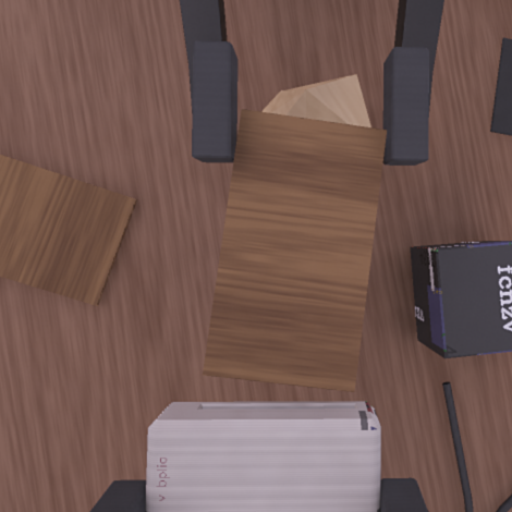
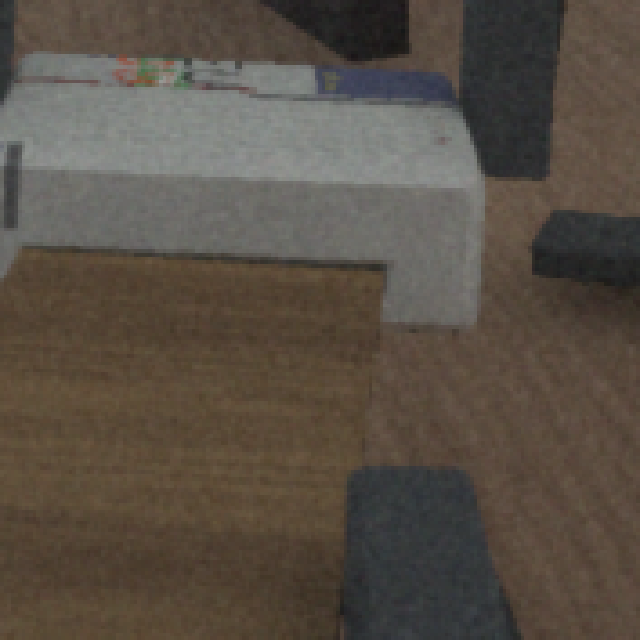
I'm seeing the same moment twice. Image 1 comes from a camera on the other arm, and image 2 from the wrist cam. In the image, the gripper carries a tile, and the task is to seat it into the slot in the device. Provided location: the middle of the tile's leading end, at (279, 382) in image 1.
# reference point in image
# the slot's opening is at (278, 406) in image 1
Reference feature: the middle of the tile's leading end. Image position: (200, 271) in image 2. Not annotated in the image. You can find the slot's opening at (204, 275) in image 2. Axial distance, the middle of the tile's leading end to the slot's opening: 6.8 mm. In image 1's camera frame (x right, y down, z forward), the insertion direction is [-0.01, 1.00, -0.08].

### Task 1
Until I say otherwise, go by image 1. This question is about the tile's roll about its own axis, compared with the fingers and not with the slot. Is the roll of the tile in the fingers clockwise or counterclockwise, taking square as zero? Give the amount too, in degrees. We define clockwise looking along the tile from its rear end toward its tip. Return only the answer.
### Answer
0 deg
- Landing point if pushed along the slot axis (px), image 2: (202, 245)
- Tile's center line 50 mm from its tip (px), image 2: (104, 531)
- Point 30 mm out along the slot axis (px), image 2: (194, 410)
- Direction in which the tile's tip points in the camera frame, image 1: [-0.13, 0.99, -0.09]

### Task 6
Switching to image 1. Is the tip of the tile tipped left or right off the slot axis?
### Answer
Left

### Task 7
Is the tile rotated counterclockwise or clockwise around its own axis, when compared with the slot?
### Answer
Counterclockwise
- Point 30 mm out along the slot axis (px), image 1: (280, 290)

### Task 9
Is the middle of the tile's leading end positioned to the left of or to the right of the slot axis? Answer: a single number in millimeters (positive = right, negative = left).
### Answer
0.1
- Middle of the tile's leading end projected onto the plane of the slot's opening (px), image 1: (278, 409)

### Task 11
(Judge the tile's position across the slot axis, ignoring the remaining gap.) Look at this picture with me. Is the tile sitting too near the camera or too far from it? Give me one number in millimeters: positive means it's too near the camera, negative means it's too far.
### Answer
+3.4 mm

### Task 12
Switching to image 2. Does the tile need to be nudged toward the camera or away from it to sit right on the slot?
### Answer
Away from it

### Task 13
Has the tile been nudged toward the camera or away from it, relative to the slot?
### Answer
Toward it
